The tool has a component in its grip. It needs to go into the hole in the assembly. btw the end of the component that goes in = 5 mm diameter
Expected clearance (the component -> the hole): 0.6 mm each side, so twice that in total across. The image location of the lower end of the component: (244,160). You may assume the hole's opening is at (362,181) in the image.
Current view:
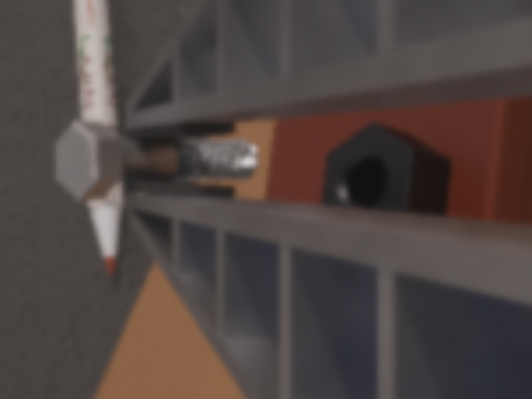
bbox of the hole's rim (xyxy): [342, 156, 383, 206]
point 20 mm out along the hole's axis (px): (238,145)
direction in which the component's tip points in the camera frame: [0.87, 0.00, 0.49]
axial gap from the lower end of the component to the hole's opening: 11 mm
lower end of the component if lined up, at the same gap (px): (297,162)
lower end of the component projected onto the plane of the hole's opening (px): (307,178)
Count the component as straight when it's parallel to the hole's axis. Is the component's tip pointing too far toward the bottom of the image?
No
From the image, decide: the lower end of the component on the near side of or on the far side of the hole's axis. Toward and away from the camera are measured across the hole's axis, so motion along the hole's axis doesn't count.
far side
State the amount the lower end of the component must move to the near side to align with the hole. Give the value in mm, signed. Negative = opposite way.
9
